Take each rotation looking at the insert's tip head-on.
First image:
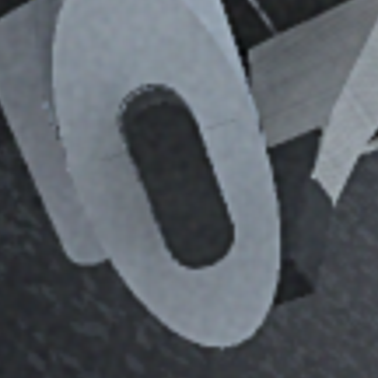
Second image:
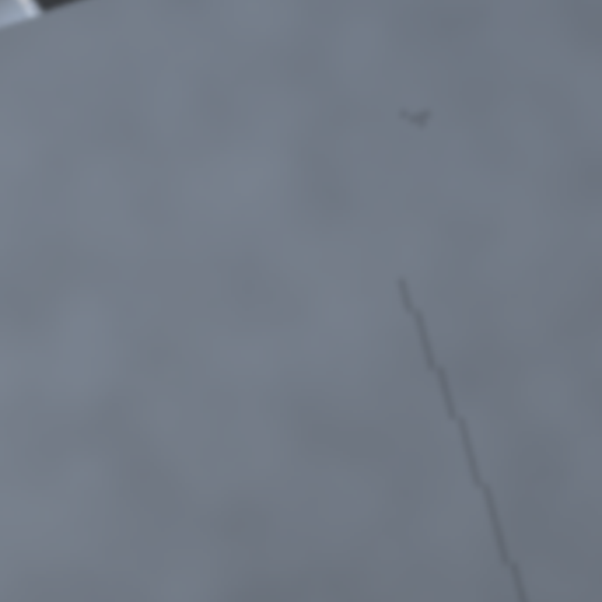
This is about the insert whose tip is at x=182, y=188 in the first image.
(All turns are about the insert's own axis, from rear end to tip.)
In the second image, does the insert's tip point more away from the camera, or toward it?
Away
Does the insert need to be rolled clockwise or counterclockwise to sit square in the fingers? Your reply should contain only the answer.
Counterclockwise
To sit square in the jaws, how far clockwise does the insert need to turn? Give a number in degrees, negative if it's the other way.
-18.0
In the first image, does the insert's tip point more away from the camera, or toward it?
Toward
